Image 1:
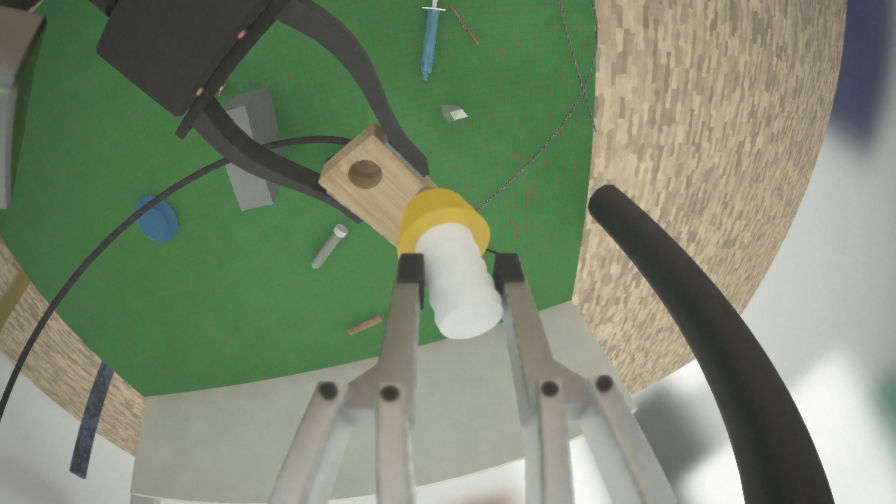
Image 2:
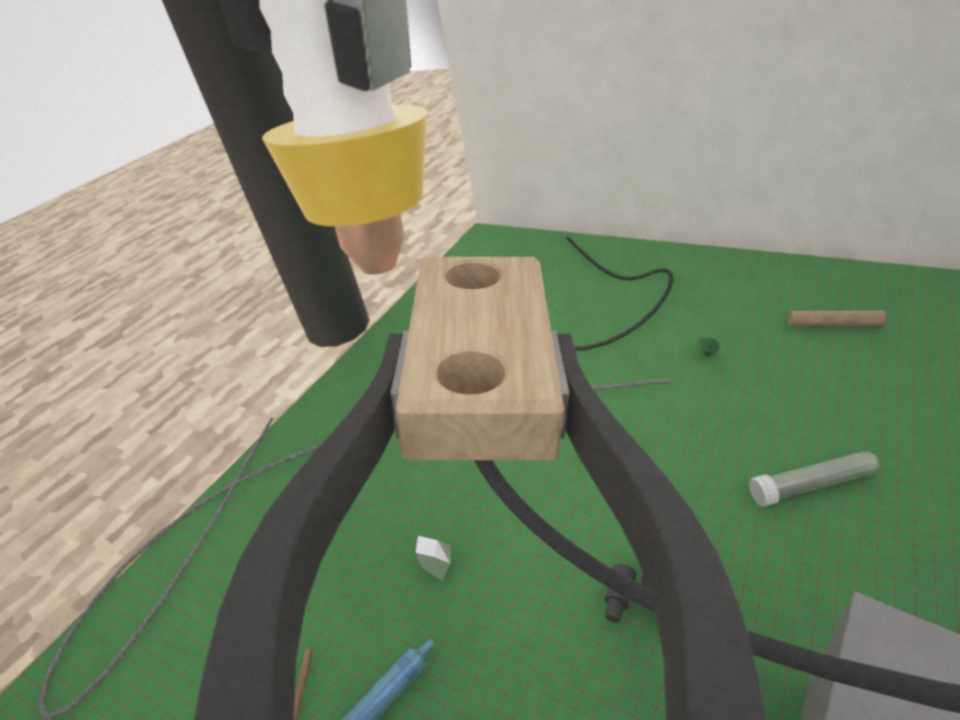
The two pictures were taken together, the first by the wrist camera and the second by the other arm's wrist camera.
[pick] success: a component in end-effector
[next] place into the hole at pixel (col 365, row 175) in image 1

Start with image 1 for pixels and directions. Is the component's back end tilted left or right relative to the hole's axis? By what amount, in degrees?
8 degrees right
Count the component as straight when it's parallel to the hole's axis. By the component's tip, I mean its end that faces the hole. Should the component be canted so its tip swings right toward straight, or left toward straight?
Right
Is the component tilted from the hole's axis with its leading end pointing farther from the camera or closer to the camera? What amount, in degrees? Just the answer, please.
1 degree farther
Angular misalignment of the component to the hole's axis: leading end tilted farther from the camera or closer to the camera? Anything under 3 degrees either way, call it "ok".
ok
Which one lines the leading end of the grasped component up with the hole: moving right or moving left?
left
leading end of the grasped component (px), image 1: [425, 194]
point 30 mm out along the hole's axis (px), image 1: [360, 211]
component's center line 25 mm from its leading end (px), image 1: [438, 227]
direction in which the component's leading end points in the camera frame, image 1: [-0.25, -0.69, 0.68]
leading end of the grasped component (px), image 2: [379, 267]
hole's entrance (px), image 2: [470, 369]
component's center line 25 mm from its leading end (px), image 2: [357, 172]
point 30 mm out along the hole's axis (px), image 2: [469, 267]
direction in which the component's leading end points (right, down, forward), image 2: [0.11, 0.83, 0.55]
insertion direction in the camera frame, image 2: [0.00, 0.79, 0.62]
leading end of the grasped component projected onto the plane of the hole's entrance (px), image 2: [386, 329]
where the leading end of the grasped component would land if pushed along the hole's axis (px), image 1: [423, 172]
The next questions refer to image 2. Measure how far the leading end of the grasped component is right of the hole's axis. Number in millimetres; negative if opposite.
-22
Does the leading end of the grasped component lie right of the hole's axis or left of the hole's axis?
left
